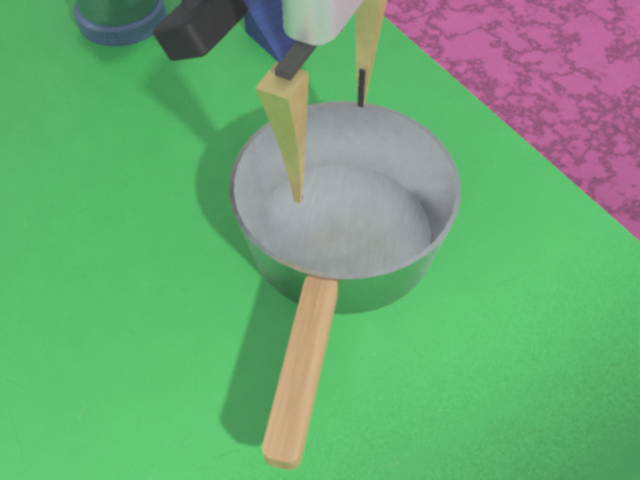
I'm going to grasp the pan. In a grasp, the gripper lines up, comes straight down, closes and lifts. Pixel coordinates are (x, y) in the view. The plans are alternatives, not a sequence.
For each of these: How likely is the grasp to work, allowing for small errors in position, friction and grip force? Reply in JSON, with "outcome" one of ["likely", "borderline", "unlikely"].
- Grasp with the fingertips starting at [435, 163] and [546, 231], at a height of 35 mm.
{"outcome": "unlikely"}
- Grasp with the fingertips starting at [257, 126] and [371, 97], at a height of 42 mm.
{"outcome": "unlikely"}
